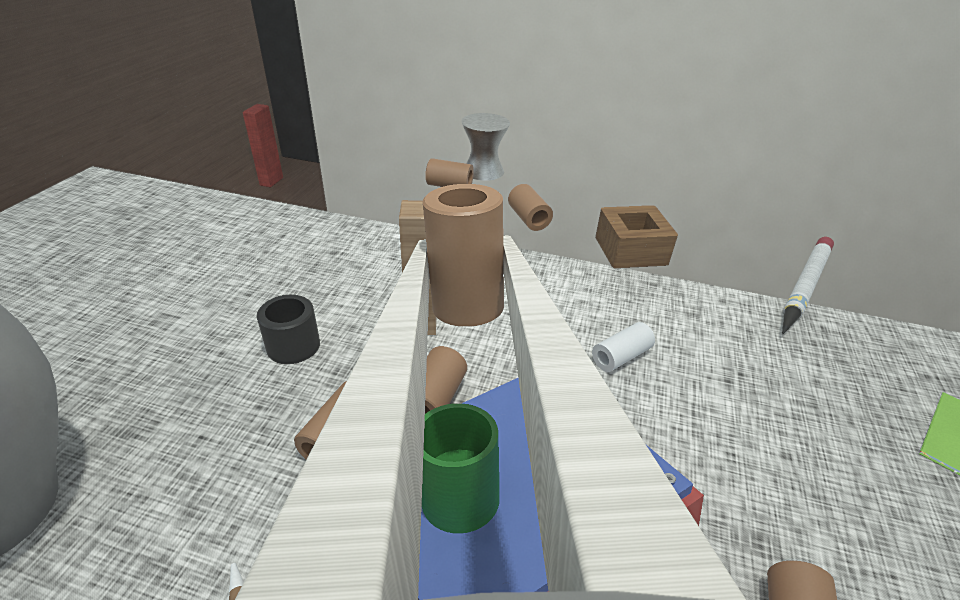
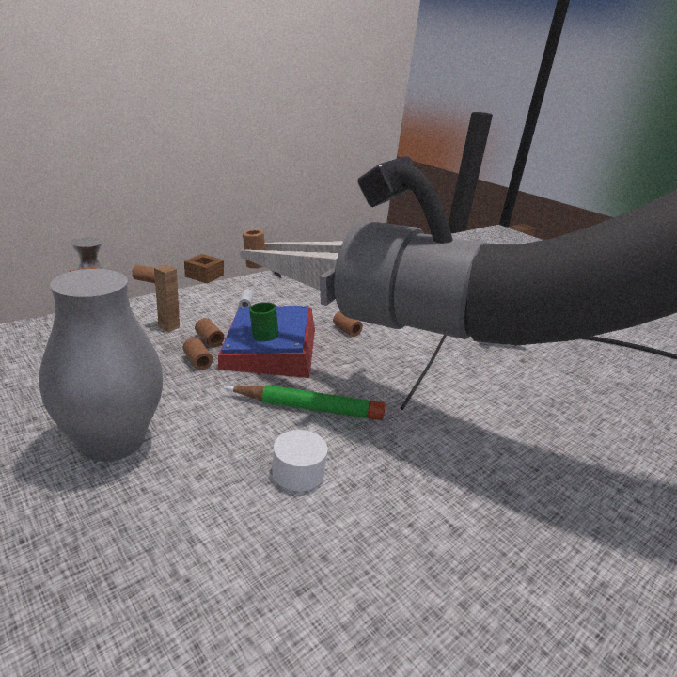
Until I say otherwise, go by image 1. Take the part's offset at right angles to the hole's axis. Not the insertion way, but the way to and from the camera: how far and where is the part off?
6 mm too far from the camera
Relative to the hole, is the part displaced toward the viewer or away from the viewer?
Away from the viewer
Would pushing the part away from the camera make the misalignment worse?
Yes
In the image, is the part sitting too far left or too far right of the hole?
Right
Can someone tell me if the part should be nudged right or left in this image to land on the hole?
It should be nudged left.
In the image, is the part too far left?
No
